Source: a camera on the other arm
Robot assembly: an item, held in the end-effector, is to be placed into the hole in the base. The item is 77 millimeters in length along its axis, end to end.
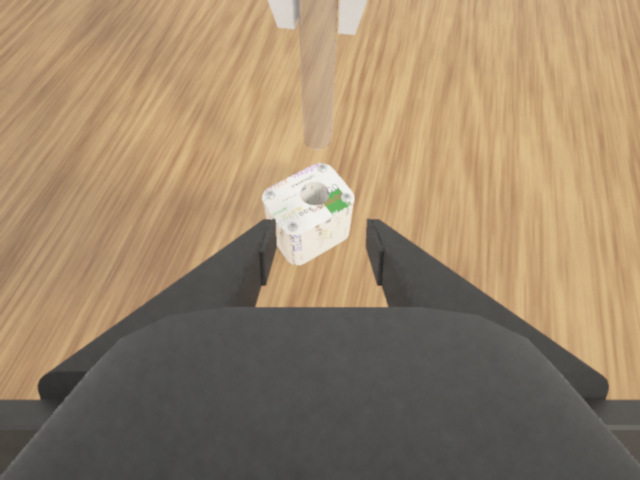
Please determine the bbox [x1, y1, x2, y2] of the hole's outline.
[299, 181, 329, 205]
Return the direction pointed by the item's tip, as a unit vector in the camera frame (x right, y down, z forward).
[-0.01, 0.48, 0.88]
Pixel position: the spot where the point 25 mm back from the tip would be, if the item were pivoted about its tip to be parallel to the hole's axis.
(317, 97)
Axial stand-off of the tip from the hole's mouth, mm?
42.8 mm
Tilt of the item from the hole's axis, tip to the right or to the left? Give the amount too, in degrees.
0°
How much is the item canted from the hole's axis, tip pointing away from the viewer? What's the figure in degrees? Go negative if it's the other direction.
-1
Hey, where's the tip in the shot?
(317, 140)
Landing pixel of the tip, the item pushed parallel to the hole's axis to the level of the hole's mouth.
(317, 193)
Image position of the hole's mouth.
(314, 193)
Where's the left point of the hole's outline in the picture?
(299, 193)
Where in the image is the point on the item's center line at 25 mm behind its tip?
(317, 96)
